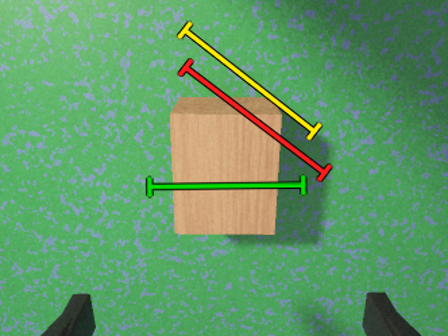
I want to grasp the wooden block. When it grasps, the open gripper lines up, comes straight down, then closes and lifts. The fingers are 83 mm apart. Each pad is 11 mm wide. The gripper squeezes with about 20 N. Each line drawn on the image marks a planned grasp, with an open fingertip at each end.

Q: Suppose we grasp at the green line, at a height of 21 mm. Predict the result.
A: It's held firmly, and lifts cleanly.
